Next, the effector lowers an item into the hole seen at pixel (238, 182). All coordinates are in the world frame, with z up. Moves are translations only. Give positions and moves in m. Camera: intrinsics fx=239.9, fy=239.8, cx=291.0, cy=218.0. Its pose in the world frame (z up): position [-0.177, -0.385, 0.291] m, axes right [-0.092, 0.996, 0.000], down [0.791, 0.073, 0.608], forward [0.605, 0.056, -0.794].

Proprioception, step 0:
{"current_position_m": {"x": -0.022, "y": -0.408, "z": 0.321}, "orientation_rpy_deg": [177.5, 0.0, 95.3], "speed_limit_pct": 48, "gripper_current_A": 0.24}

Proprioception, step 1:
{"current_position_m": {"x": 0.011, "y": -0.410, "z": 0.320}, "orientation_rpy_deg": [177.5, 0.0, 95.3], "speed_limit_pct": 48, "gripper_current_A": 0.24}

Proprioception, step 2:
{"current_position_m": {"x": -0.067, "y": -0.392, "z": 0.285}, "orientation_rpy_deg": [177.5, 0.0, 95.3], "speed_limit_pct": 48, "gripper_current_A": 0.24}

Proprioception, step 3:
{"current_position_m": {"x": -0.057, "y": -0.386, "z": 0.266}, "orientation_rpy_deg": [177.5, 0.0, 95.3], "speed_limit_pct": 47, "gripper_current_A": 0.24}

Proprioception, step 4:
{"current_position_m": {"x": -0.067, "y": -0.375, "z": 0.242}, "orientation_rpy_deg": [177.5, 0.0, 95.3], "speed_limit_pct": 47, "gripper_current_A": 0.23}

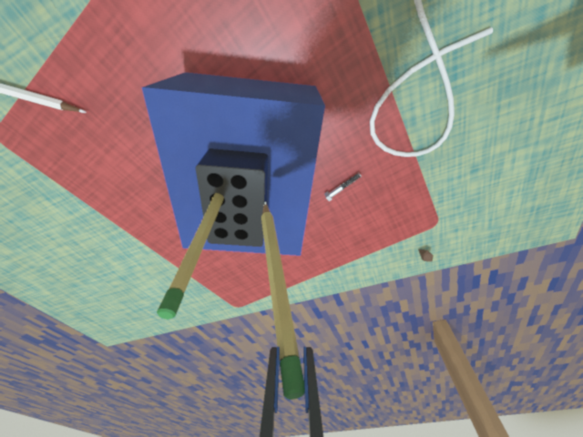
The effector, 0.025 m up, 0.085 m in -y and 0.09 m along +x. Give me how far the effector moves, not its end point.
{"x": 0.090, "y": -0.085, "z": 0.025}
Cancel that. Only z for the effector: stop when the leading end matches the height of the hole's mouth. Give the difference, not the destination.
{"x": 0.000, "y": 0.000, "z": -0.002}
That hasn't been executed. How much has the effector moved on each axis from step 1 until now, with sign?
{"x": -0.078, "y": 0.035, "z": -0.078}
